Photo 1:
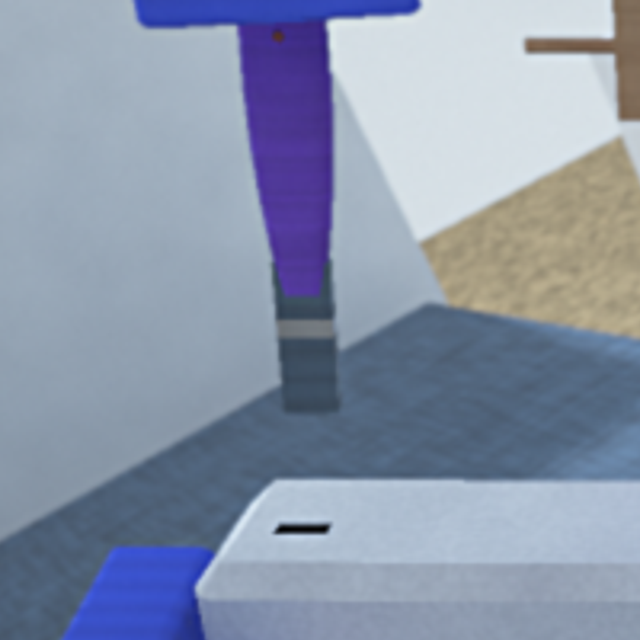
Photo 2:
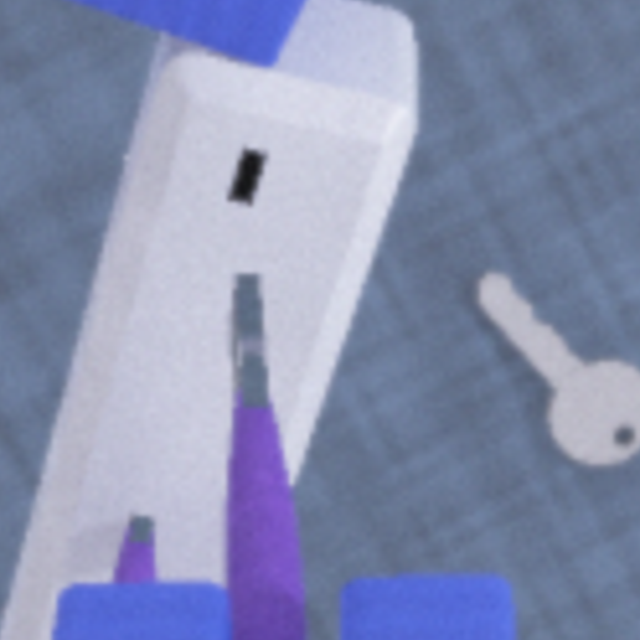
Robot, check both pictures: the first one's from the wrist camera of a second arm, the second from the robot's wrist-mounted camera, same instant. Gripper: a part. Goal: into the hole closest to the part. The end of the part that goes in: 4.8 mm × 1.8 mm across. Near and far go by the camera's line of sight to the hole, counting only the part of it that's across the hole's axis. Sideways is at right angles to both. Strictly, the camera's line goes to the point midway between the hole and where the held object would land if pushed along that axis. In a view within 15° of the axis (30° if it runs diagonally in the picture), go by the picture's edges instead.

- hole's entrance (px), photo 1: [302, 528]
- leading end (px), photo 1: [313, 410]
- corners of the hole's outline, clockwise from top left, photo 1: [279, 523], [333, 523], [326, 534], [272, 534]
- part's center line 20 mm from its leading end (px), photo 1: [296, 196]
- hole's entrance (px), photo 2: [247, 176]
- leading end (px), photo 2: [244, 297]
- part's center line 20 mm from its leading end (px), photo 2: [256, 491]
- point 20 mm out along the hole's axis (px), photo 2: [233, 339]
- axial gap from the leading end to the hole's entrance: 12 mm
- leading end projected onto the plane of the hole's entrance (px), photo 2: [252, 203]
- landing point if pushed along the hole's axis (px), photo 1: [330, 523]
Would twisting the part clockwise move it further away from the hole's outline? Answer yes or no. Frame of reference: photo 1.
No
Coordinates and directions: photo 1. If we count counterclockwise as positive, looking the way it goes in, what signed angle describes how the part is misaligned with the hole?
8°
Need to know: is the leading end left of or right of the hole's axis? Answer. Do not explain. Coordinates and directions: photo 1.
right
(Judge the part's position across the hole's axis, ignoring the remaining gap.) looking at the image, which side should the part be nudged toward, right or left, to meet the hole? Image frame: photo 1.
left
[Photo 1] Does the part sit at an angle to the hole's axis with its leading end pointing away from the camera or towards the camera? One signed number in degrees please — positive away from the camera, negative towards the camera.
-5
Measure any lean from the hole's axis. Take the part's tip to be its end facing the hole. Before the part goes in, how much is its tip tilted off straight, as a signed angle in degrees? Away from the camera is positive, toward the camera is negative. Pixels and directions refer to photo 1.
-5°
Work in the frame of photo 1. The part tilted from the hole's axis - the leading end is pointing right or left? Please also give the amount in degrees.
3° left
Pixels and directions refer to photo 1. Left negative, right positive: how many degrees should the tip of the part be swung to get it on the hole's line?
3°
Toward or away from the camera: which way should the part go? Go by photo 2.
Toward the camera
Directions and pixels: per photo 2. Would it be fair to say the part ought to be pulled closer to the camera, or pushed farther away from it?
pulled
